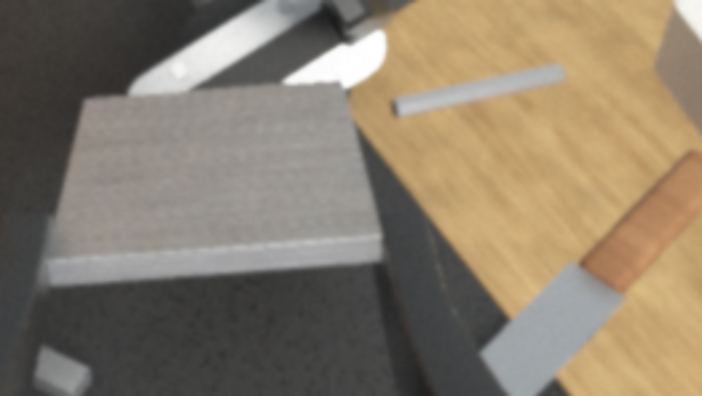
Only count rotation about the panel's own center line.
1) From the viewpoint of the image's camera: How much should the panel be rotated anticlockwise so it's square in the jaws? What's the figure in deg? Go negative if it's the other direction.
-4.9
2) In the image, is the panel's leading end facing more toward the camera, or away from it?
Away
